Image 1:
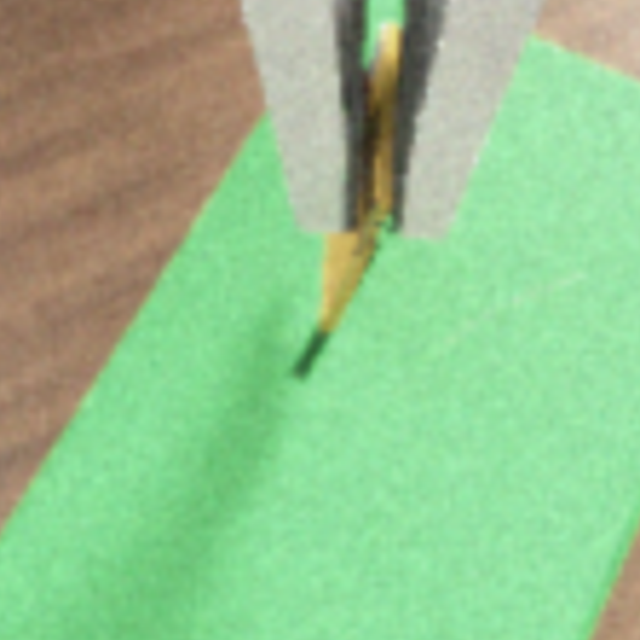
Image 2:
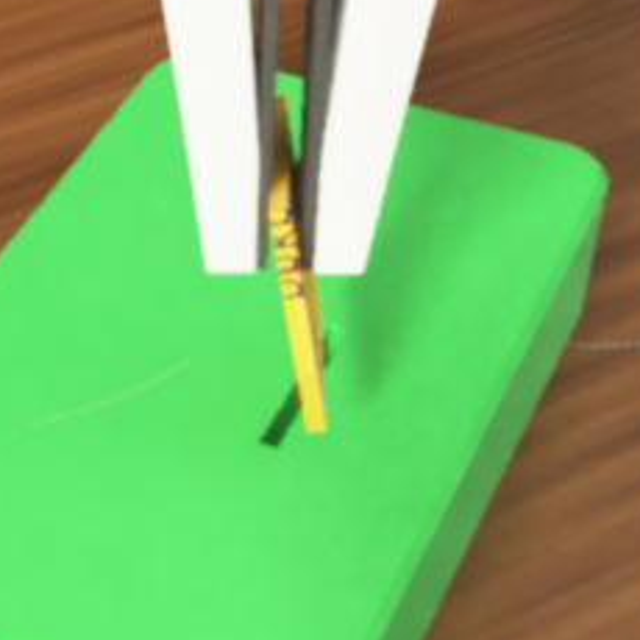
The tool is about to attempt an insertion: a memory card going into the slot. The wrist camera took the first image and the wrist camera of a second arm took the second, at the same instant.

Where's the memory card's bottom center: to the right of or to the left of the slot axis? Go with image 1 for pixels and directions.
Left
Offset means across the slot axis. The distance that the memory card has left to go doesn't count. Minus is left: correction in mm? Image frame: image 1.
1 mm
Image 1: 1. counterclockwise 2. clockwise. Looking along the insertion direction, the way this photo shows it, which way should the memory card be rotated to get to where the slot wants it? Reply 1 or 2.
2
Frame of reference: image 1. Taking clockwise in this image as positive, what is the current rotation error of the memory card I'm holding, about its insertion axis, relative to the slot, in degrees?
-23°
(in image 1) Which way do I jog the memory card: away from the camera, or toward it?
toward
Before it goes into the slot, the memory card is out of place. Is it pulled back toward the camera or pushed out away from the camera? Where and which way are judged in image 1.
Pushed out
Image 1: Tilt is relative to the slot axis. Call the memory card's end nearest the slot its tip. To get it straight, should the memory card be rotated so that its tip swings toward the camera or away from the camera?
Toward the camera
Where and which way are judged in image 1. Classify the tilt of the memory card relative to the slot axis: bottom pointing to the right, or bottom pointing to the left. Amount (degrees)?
Left, 10°
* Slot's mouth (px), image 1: [336, 307]
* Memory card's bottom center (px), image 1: [332, 250]
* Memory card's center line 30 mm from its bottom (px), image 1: [383, 121]
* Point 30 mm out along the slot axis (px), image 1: [342, 173]
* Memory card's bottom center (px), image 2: [314, 369]
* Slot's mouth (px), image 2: [304, 384]
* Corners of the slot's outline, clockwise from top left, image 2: [329, 325], [347, 330], [277, 447], [258, 441]
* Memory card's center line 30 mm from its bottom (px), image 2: [280, 164]
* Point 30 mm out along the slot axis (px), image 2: [316, 194]
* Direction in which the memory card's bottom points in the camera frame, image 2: [0.20, 0.68, 0.71]
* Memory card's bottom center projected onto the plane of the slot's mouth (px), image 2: [312, 409]
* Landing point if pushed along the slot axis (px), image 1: [331, 278]
